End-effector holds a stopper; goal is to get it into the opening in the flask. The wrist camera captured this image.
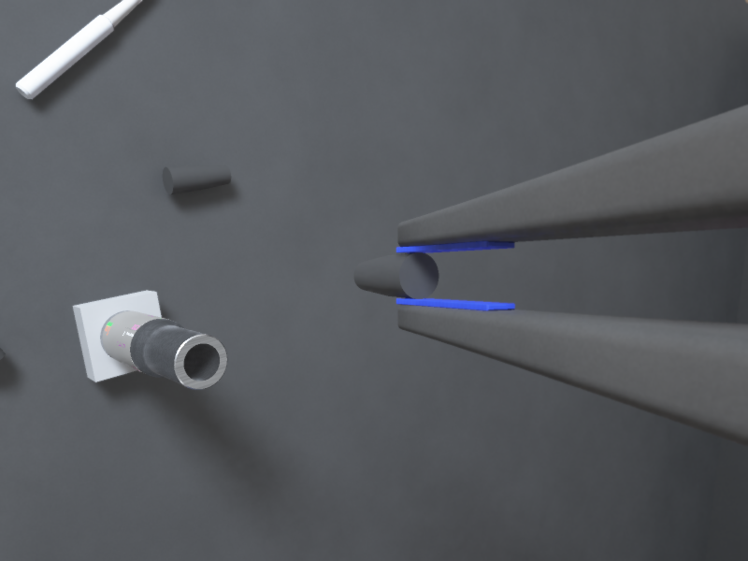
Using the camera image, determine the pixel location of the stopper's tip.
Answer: [366, 275]

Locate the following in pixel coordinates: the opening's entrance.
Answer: [202, 362]

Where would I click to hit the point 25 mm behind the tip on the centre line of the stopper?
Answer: [409, 275]

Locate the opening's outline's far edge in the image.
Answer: [219, 364]

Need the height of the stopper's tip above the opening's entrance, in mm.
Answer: 44 mm

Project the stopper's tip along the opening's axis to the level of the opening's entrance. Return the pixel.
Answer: [294, 272]

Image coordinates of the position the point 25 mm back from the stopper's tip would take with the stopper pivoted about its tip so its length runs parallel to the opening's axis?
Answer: [421, 278]

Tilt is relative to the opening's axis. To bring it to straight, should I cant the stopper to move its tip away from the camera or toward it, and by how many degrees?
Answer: Tip toward the camera, 9°

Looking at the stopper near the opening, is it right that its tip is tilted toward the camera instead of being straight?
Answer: No

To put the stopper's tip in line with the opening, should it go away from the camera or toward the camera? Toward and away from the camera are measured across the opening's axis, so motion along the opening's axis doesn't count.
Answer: toward
